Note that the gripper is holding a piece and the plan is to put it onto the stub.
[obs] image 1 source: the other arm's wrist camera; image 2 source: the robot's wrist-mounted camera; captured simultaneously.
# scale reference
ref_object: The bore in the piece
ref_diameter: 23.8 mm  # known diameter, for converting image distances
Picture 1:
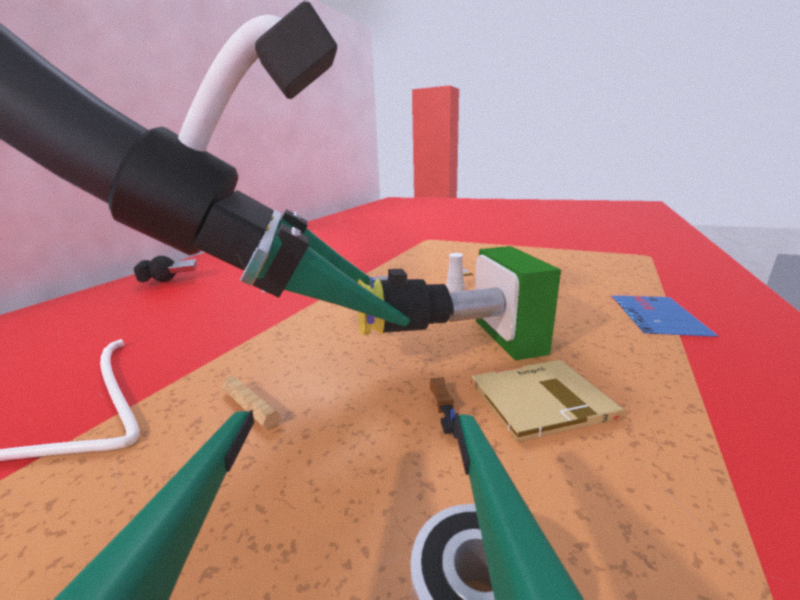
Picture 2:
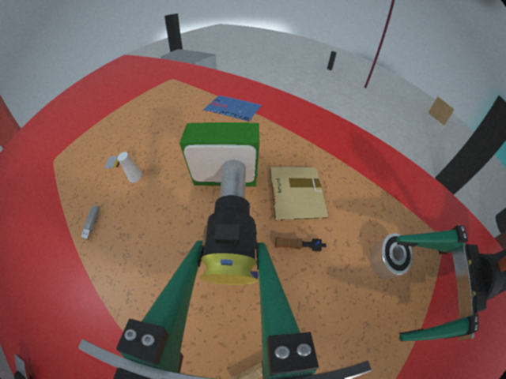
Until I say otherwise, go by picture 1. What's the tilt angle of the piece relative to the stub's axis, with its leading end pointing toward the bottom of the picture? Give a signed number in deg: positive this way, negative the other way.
4

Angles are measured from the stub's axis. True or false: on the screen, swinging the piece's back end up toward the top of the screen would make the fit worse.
True

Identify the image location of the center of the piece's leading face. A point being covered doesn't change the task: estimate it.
[444, 303]

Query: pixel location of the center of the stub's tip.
[446, 307]

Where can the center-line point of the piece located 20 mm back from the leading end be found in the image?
[417, 304]

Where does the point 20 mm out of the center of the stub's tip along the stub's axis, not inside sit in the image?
[420, 311]

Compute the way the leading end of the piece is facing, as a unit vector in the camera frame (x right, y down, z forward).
[0.98, -0.05, 0.21]

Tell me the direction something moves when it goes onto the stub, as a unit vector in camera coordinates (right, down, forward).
[0.98, -0.12, 0.18]

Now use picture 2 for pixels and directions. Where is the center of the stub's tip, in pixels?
[231, 205]

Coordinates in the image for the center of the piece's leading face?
[232, 205]

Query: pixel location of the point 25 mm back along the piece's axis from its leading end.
[230, 232]

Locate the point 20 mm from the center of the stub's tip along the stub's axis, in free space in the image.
[230, 227]

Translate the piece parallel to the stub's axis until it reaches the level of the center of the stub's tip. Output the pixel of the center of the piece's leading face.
[232, 202]

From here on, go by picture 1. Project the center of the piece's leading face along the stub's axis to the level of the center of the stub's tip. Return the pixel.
[446, 303]
